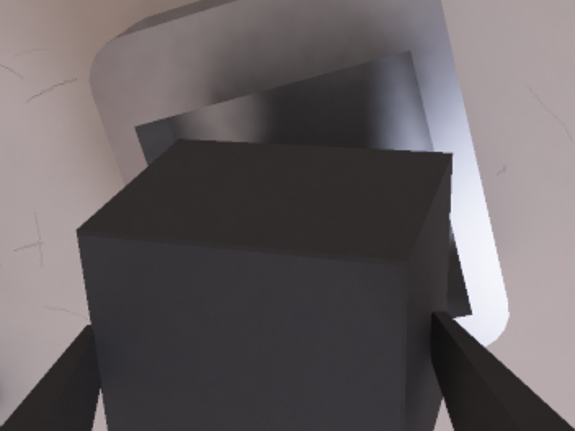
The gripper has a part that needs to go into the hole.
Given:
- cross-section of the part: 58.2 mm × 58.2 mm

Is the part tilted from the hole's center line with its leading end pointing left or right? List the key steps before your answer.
Leading end at (312, 268)
30 mm back along its center line: (271, 338)
If it were straight, that would be at (299, 332)
The difference has a component of 25.4 px left
At about 5.19 px/mm, that's 25.4 / 5.19 = 4.9 mm
Its back end leans asin(4.9 / 30) = 9° that way, so its leading end points right
=> Right
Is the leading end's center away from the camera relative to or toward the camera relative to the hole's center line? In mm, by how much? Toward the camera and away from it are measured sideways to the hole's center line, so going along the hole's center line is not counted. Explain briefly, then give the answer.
Leading end at (312, 268), hole at (304, 221)
Gap along the axis ≈ 18.4 mm
Pushed straight in, it lands at (319, 237)
Its miss has a component of 12.4 px away from the camera
Scale that way ≈ 3.89 px/mm
Offset = 12.4 / 3.89 = 3.2 mm
=> 3.2 mm away
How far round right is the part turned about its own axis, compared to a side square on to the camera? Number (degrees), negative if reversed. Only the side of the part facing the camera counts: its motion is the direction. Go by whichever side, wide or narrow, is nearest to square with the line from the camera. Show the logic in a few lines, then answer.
Across its leading end, its midline runs from (193, 256) to (444, 282)
Square to the camera, that would run from (202, 204) to (426, 334)
So it's rolled about 28° left
=> -28
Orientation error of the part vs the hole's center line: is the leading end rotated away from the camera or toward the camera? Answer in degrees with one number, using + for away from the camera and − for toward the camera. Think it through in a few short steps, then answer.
Leading end at (312, 268)
30 mm back along its center line: (271, 338)
If it were straight, that would be at (299, 332)
The difference has a component of 13.4 px away from the camera
At about 4.51 px/mm, that's 13.4 / 4.51 = 3.0 mm
Its back end leans asin(3.0 / 30) = 6° that way, so its leading end points toward the camera
=> -6
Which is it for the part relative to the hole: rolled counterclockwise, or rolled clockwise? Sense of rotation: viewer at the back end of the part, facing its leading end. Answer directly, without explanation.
Clockwise
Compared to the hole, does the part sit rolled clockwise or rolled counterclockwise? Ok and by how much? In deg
14 deg clockwise
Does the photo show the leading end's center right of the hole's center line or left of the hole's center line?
Right
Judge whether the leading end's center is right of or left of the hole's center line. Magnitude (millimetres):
4.5 mm right
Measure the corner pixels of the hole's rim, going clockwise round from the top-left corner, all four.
(134, 126), (410, 50), (472, 314), (216, 362)
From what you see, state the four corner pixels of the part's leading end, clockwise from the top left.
(182, 140), (450, 154), (440, 394), (203, 359)
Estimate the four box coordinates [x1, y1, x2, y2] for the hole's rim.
[134, 50, 472, 362]
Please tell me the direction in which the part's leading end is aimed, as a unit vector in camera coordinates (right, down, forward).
[0.38, -0.45, 0.81]
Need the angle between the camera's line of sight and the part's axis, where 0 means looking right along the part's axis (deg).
32
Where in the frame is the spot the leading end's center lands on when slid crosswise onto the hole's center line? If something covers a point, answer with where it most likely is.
(296, 251)
